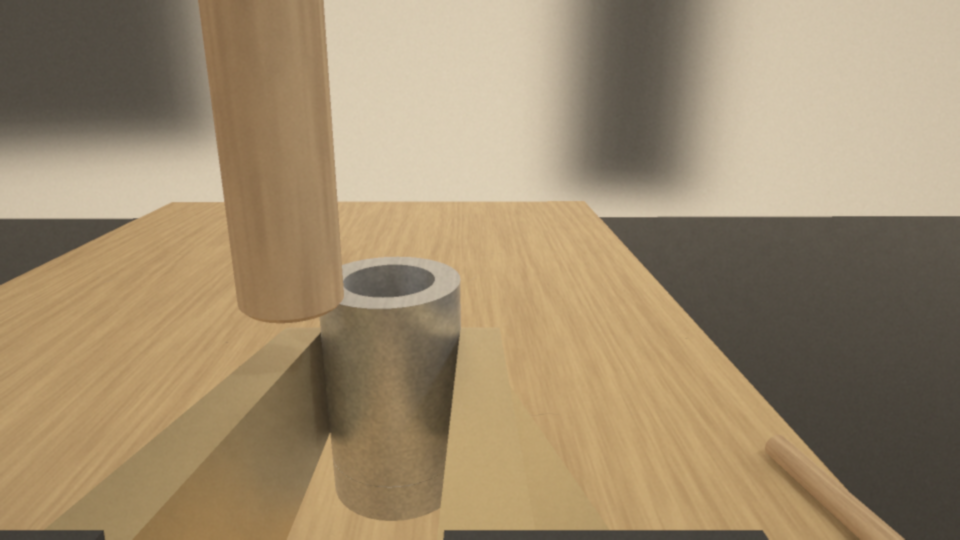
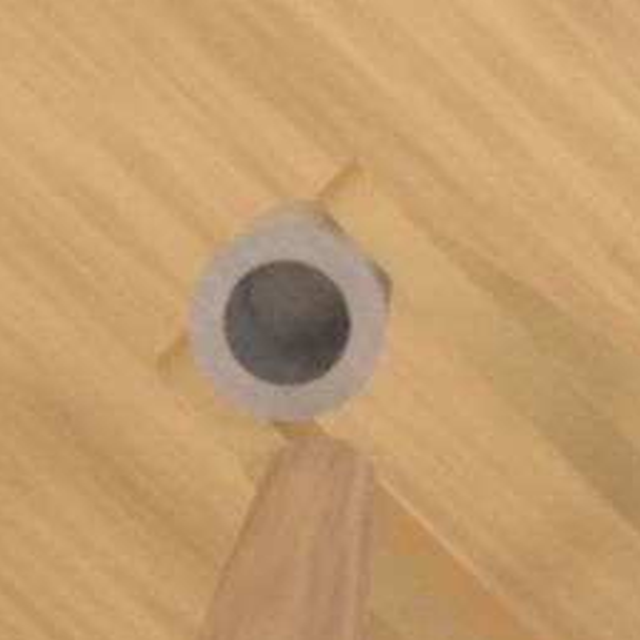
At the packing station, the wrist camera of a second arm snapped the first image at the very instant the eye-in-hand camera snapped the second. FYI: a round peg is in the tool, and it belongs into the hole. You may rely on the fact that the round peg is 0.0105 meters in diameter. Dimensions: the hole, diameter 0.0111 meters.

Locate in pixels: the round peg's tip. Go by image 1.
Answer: (292, 304)
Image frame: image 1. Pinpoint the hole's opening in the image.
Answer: (389, 280)
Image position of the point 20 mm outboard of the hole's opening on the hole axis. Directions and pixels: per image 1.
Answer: (380, 111)
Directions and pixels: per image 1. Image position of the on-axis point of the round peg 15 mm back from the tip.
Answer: (278, 158)
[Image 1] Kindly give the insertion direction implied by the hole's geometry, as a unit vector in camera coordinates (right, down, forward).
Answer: [0.00, 0.94, 0.35]
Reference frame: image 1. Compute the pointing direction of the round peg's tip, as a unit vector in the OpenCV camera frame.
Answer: [-0.01, 0.94, 0.34]
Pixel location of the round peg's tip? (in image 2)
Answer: (321, 491)
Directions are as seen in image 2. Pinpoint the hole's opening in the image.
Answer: (286, 323)
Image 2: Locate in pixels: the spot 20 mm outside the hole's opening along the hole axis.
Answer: (264, 363)
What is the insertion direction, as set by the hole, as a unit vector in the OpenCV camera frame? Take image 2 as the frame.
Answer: [-0.02, -0.24, 0.97]
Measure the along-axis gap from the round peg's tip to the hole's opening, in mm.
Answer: 2.1 mm
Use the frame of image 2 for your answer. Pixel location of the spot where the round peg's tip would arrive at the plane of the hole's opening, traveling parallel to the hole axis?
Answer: (322, 485)
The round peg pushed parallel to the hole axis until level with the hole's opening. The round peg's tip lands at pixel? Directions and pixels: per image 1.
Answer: (294, 322)
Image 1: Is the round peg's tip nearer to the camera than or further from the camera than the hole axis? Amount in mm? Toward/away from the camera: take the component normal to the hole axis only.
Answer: Nearer, 10.2 mm
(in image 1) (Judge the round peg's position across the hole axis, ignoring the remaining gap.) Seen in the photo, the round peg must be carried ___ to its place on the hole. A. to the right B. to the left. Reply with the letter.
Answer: A
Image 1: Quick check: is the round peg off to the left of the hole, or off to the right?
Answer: It's off to the left.
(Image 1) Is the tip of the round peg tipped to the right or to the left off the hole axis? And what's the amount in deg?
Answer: 0 deg
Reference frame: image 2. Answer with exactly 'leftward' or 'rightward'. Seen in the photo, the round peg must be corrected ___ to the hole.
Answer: leftward
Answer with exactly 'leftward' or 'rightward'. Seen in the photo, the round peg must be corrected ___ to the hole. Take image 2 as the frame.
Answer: leftward
